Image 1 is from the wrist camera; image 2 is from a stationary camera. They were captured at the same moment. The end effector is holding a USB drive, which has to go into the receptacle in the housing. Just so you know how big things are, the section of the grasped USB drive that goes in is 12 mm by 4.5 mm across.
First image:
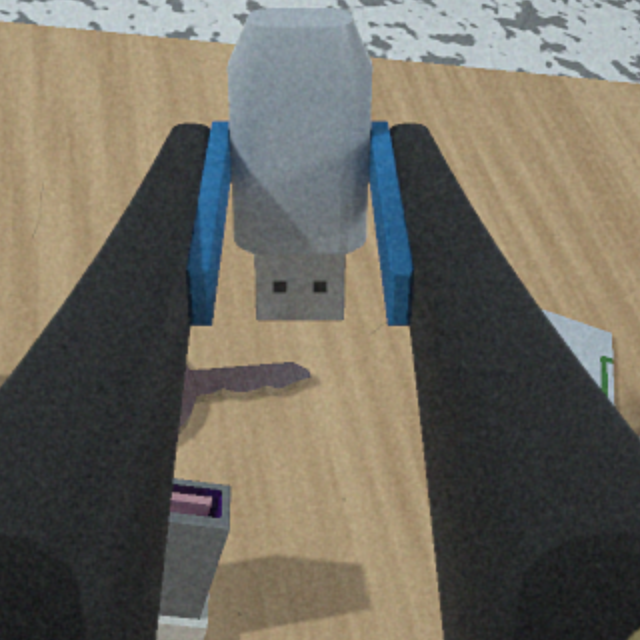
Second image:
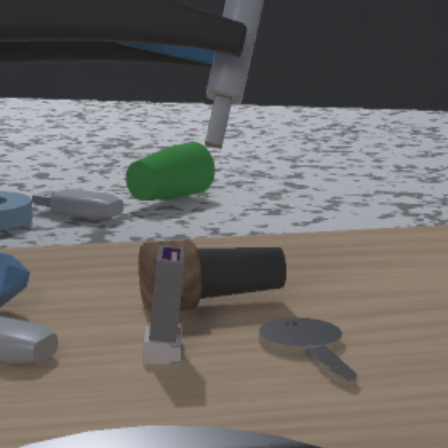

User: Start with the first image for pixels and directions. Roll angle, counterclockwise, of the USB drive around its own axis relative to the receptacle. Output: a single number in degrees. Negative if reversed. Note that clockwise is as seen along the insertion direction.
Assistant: -3

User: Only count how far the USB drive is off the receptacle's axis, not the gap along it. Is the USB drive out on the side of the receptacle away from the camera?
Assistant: Yes

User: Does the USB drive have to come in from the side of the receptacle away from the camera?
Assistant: Yes

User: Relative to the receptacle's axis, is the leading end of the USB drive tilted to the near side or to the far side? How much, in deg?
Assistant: Near side, 3°

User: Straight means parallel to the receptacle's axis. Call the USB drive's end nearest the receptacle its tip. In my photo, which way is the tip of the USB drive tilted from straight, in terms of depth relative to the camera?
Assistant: Toward the camera

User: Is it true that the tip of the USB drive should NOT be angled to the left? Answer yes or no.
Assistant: no

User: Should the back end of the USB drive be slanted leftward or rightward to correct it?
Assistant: It should be slanted rightward.
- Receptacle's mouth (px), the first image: (180, 498)
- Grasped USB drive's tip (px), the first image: (299, 311)
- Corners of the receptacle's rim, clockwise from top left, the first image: (139, 479), (222, 490), (221, 518), (135, 508)
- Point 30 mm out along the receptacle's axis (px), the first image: (221, 354)
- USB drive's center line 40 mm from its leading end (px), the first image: (299, 37)
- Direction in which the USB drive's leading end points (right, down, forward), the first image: [0.00, 0.89, 0.47]
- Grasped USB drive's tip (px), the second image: (213, 145)
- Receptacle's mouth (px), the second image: (171, 253)
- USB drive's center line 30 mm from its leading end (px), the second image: (239, 26)
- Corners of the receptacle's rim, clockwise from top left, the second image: (163, 246), (180, 248), (179, 261), (161, 259)
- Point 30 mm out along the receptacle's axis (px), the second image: (182, 145)
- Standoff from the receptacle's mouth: 32.5 mm
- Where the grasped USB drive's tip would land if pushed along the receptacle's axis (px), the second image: (199, 267)
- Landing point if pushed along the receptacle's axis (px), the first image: (248, 464)

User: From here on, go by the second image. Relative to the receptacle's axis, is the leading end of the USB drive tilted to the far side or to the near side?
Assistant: Near side

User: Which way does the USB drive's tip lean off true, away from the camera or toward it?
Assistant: Toward

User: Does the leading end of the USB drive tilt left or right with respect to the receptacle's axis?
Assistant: Left
